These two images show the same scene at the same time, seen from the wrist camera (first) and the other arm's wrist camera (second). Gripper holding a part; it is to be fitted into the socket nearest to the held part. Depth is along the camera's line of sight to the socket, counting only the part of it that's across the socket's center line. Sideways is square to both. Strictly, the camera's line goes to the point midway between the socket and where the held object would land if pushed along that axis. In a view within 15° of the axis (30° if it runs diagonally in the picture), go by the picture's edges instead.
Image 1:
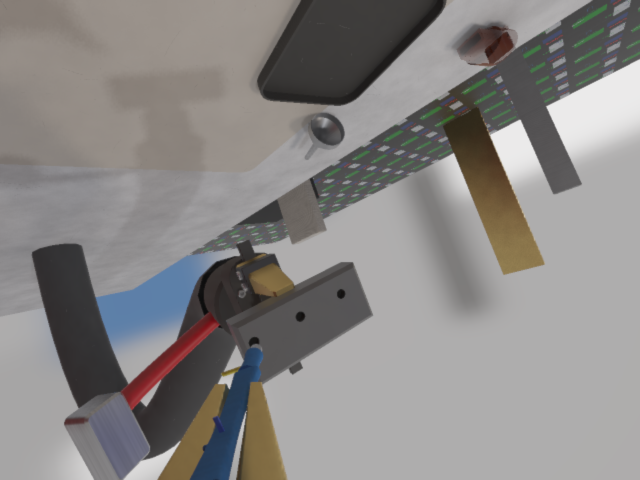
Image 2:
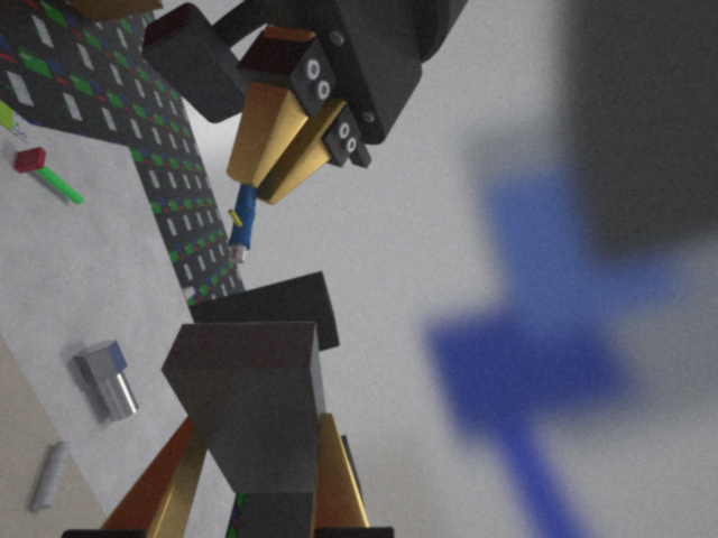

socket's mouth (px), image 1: (254, 342)
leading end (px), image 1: (256, 349)
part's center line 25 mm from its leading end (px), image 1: (242, 387)
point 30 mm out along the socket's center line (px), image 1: (273, 359)
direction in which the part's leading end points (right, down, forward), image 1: [-0.01, -0.17, 0.98]
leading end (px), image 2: (236, 261)
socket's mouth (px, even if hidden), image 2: (237, 332)
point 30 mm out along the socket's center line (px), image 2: (259, 262)
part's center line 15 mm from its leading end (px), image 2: (243, 219)
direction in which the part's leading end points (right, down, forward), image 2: [-0.03, 0.93, -0.37]
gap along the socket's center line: 26.2 mm
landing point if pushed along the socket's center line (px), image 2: (212, 323)
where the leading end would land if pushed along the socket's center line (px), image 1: (242, 335)

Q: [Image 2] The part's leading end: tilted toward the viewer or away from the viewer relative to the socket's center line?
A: away

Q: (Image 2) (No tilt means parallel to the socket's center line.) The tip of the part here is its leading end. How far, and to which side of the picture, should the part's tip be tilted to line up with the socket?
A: 9° to the left

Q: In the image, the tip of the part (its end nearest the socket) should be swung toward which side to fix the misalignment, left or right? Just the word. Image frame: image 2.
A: left

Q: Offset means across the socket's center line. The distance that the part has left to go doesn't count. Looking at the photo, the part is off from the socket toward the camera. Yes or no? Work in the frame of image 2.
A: Yes

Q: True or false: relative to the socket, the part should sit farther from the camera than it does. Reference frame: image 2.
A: True
